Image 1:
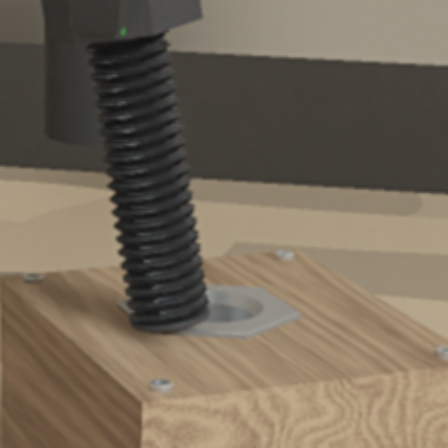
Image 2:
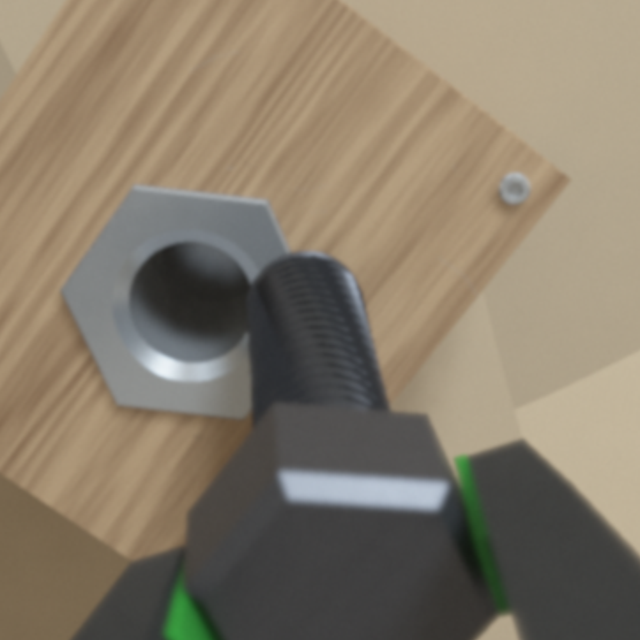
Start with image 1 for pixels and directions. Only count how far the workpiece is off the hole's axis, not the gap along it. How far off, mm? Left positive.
7 mm

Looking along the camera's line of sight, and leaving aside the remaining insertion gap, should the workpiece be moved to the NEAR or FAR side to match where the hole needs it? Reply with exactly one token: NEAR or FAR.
FAR

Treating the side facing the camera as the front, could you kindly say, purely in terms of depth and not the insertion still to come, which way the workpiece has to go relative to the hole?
Toward the back

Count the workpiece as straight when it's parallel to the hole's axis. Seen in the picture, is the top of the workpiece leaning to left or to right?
left
